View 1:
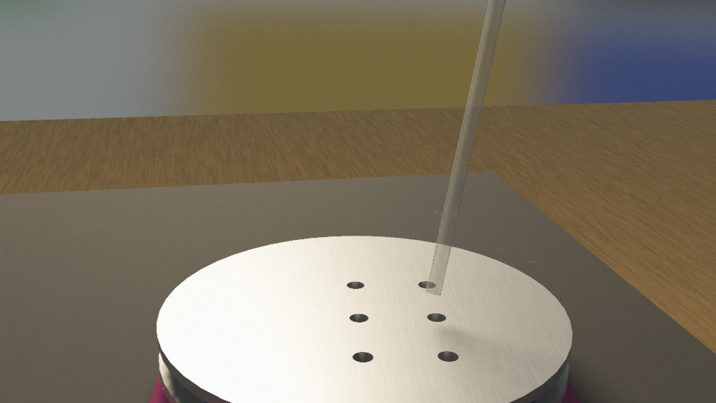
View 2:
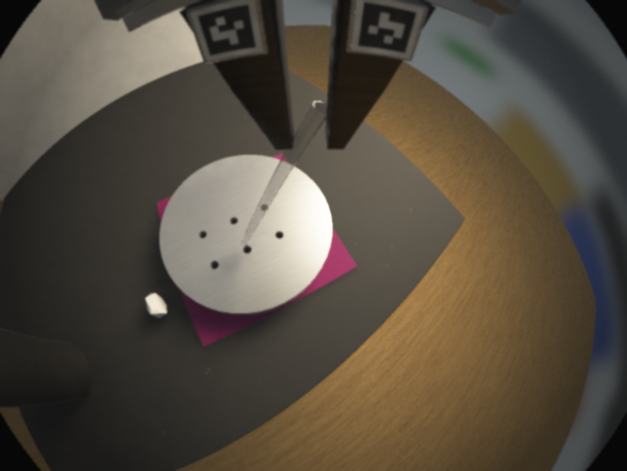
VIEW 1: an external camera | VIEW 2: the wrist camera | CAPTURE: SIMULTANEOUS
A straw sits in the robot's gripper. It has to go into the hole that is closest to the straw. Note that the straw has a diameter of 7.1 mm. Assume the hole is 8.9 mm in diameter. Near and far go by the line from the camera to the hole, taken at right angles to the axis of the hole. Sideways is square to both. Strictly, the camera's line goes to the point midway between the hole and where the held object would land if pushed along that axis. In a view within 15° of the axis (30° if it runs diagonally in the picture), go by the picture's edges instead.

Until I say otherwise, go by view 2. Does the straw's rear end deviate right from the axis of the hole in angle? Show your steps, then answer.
Tip at [244, 243]
50 mm back along its center line: [254, 222]
If it were straight, that would be at [236, 216]
The difference has a component of 15.7 px right
At about 1.35 px/mm, that's 15.7 / 1.35 = 11.6 mm
Its rear end leans asin(11.6 / 50) = 13° that way, so its tip points left
Answer: yes

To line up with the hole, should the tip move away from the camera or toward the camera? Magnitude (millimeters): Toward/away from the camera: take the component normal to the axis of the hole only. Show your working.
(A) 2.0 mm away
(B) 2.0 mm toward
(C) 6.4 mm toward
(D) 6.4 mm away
View 2: tip at [244, 243], hole at [247, 249]
View 1: tip at [433, 292], hole at [436, 317]
Let g be the gap along the axis, d the offset away from view 2's camera, and s the offset to the right in view 2
s ≈ -1.1 mm
In view 2 it looks 6.8 mm out along the axis: 0.38 g + 0.92 d + 0.01 s = 6.8
In view 1 it looks 11.1 mm out along the axis: 0.89 g + 0.45 s = 11.1
Solving: g = 13.0 mm, d = 2.0 mm
Answer: B

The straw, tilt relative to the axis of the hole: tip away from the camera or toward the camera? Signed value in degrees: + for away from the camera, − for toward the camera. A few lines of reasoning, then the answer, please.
Tip at [244, 243]
50 mm back along its center line: [254, 222]
If it were straight, that would be at [236, 216]
The difference has a component of 9.6 px toward the camera
At about 1.18 px/mm, that's 9.6 / 1.18 = 8.1 mm
Its rear end leans asin(8.1 / 50) = 9° that way, so its tip points away from the camera
Answer: 9

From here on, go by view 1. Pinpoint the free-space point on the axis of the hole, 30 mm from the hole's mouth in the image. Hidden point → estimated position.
[439, 257]

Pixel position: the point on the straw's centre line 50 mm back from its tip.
[456, 186]

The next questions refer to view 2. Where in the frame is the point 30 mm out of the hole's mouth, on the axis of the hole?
[243, 236]

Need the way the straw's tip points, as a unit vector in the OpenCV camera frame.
[-0.43, 0.33, 0.84]

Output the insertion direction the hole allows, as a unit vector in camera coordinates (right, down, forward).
[-0.16, 0.42, 0.89]

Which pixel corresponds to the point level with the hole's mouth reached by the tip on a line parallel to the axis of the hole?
[245, 248]

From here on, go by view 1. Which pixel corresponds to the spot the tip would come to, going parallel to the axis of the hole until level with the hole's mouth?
[432, 318]
